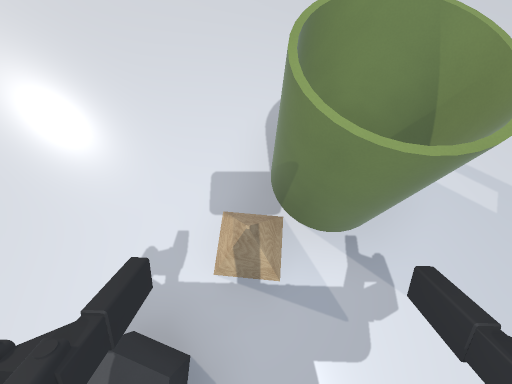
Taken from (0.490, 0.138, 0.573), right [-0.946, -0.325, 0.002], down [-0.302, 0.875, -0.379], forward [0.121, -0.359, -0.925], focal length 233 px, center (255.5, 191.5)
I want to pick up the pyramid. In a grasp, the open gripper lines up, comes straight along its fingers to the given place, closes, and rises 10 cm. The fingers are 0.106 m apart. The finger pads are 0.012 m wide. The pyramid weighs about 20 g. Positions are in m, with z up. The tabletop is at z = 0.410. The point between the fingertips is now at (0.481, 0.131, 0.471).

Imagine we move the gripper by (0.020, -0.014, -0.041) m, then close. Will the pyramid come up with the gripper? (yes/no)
yes
